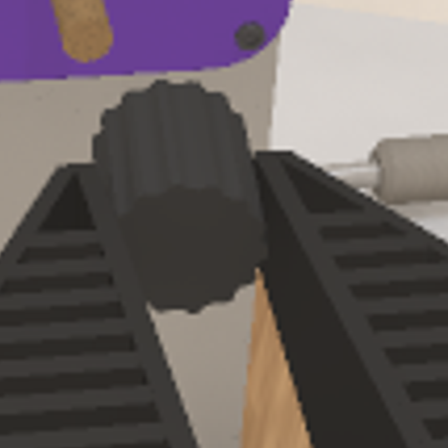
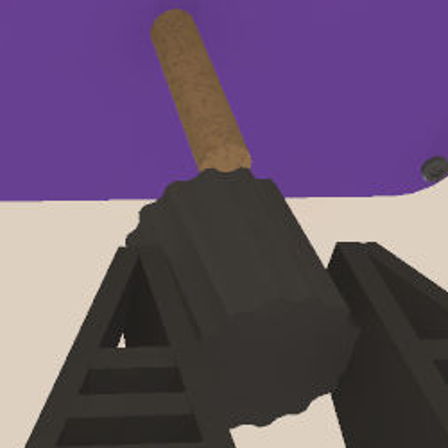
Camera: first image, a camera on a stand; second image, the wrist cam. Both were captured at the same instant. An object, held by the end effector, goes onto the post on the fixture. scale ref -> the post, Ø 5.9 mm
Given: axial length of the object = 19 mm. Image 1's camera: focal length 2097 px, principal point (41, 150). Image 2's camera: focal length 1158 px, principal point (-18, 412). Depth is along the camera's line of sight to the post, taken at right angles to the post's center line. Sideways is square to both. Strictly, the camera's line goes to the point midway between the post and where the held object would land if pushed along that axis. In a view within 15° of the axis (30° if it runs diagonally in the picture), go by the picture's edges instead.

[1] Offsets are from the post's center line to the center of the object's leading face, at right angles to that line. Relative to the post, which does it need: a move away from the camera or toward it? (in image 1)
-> toward

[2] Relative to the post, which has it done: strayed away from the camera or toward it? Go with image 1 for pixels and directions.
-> away

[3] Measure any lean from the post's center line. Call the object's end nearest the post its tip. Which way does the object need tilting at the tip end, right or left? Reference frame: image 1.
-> Left

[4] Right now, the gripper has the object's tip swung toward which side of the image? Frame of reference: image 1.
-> Right

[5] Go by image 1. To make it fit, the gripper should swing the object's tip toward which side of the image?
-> Left

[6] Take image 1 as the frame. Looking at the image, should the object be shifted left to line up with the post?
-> Yes

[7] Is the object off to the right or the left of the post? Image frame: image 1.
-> It's off to the right.

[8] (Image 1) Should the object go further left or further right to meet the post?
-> left
